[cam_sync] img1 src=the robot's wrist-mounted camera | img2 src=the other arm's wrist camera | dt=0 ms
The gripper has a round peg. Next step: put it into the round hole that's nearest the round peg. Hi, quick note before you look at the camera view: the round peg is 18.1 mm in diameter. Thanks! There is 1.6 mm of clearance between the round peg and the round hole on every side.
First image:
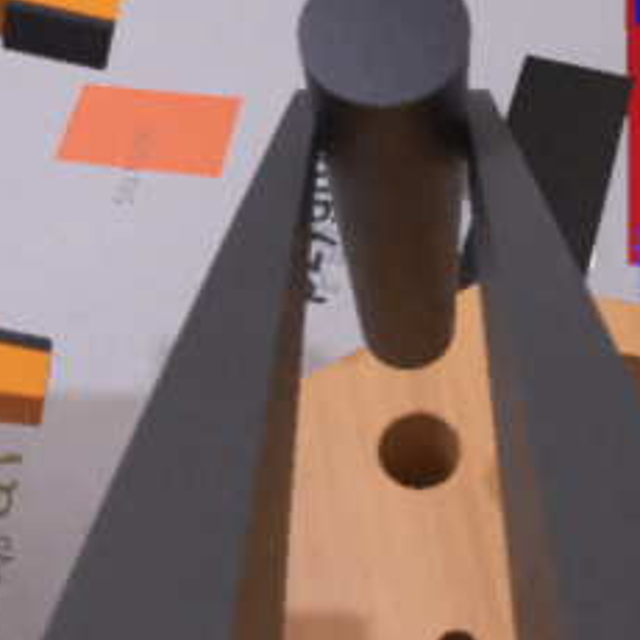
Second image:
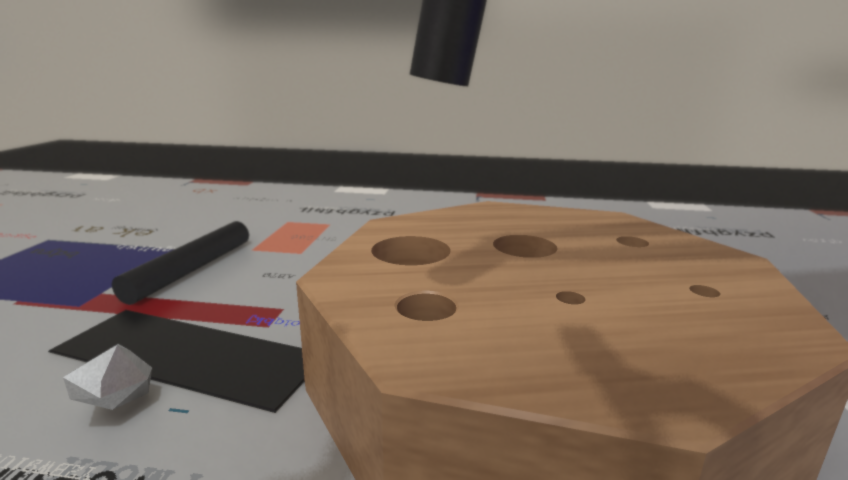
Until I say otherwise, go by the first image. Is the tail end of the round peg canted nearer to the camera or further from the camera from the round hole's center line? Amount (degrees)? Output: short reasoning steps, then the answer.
If it were straight, the round peg would be seen about 27° from end-on
It's seen about 17° from end-on
Its tail end leans 27 - 17 = 10° nearer to the camera, so its tip points further from the camera
=> 10 deg nearer
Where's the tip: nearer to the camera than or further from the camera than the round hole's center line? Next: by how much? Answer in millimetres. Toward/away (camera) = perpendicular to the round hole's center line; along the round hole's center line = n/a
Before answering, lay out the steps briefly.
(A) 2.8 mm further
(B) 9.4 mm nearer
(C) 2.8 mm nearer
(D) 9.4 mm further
The first image: tip at (408, 325), round hole at (419, 449)
The second image: tip at (438, 80), round hole at (426, 304)
Let g be the gap along the axis, d the offset away from the first image's camera, and s the offset to the right in the first image
s ≈ -0.8 mm
In the first image it looks 24.1 mm out along the axis: 0.35 g + 0.94 d = 24.1
In the second image it looks 66.8 mm out along the axis: 0.88 g - 0.02 d + 0.47 s = 66.8
Solving: g = 76.3 mm, d = -2.8 mm
=> C
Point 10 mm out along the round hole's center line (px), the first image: (419, 435)
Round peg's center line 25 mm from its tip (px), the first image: (404, 282)
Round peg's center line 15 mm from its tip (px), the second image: (449, 26)
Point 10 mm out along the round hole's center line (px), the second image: (427, 279)
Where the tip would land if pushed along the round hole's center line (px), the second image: (434, 306)
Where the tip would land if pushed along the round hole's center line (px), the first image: (417, 459)
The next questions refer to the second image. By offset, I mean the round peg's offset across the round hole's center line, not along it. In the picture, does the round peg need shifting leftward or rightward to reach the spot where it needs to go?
It needs shifting leftward.
